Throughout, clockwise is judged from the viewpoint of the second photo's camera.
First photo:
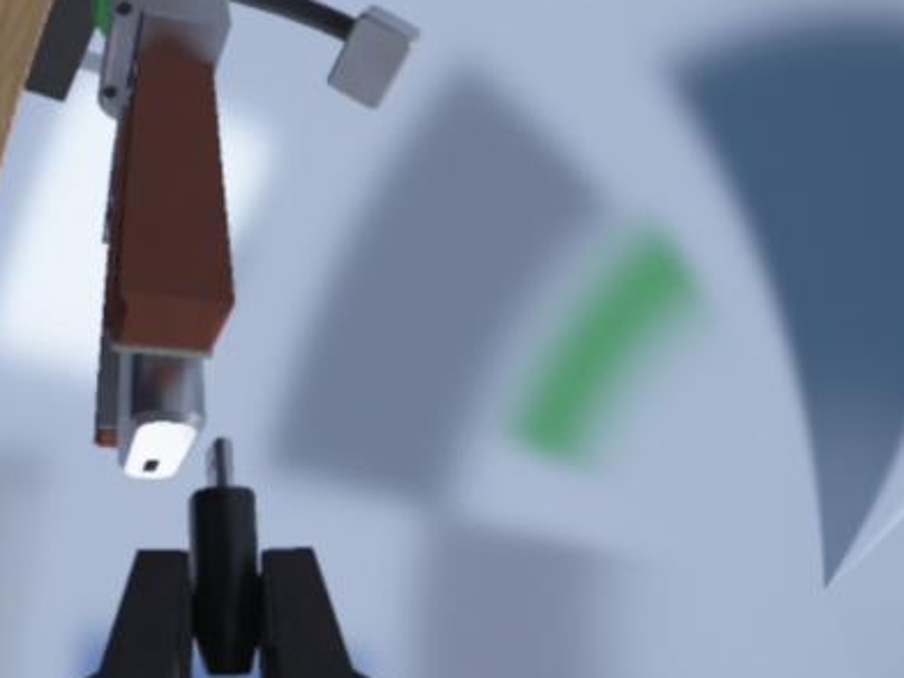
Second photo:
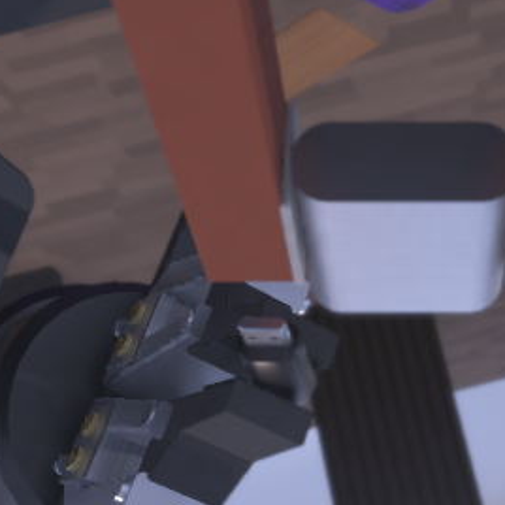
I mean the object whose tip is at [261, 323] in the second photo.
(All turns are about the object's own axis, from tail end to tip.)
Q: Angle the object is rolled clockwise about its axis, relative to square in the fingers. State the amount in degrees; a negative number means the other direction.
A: -13
